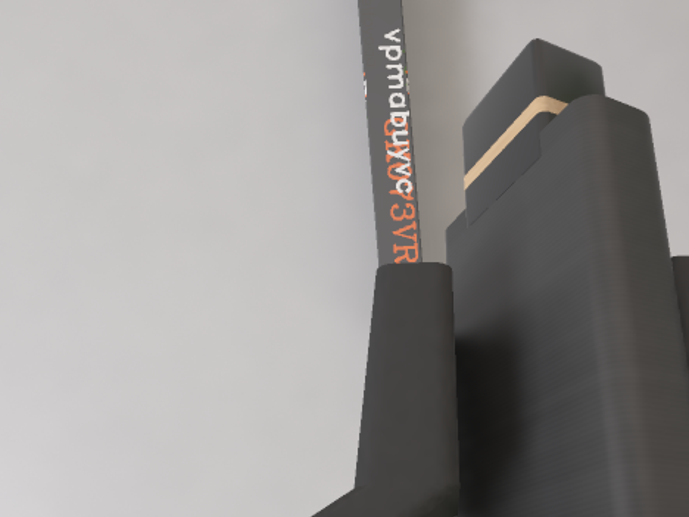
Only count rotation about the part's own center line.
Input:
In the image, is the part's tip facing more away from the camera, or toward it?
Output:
away
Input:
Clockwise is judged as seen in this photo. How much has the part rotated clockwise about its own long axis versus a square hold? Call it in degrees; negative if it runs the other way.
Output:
28
